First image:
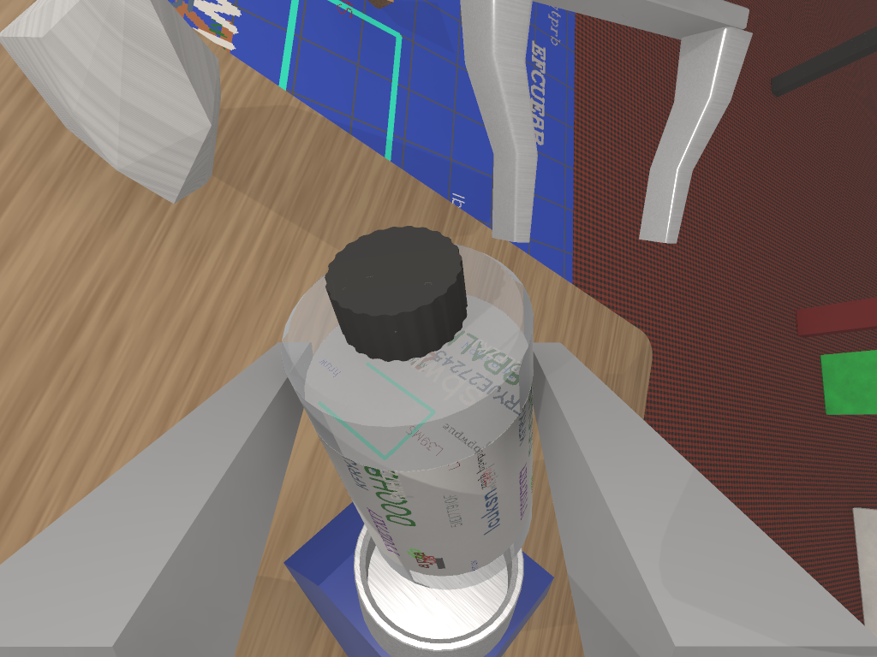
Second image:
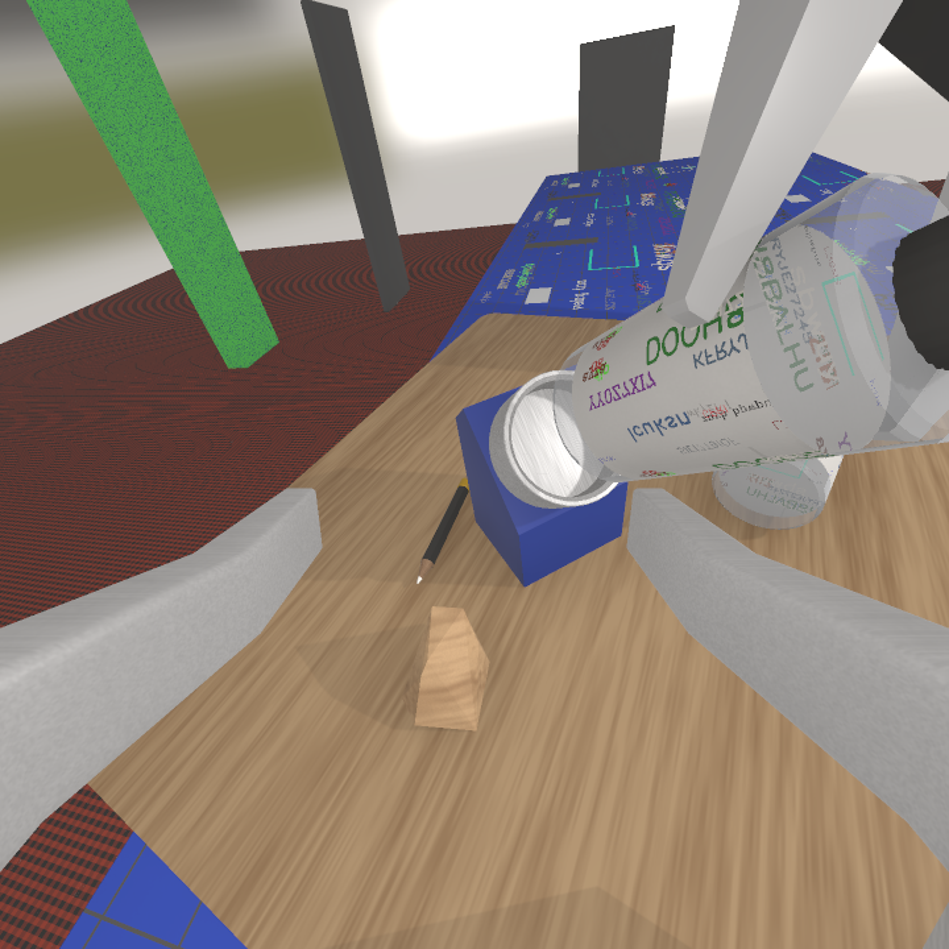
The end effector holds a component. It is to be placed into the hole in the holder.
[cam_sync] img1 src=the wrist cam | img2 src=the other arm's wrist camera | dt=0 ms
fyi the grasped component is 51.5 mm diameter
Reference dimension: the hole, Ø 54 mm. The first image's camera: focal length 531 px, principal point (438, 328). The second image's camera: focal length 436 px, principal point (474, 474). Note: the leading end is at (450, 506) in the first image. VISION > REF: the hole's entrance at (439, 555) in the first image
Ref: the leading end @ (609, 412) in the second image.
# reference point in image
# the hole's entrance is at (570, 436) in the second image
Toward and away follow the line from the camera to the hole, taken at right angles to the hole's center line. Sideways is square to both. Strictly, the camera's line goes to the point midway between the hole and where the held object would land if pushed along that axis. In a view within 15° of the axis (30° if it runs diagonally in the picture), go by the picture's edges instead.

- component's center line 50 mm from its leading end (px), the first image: (428, 417)
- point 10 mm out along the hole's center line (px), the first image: (439, 543)
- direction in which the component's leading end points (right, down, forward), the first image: [0.12, 0.69, 0.72]
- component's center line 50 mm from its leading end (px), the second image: (739, 368)
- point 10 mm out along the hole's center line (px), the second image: (580, 432)
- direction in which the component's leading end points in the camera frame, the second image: [-0.39, 0.10, 0.92]
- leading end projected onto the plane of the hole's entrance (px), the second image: (565, 433)
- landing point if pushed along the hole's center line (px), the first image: (446, 556)

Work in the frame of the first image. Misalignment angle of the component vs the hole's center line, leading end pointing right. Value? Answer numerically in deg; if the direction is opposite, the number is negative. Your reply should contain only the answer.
+8

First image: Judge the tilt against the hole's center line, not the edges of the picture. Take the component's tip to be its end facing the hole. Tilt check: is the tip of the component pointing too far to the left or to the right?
right

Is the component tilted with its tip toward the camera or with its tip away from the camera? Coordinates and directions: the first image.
It's tilted 4° with its tip away from the camera.

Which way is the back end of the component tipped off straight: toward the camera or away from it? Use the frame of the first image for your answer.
The back end is tipped toward the camera.

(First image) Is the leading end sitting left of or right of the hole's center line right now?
right

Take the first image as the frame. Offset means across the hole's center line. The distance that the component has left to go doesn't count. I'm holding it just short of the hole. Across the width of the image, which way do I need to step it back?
To the left.

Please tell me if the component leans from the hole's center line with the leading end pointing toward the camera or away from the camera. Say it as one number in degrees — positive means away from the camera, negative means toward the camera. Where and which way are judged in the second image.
-8

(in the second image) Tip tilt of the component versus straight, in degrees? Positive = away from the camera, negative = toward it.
-8°
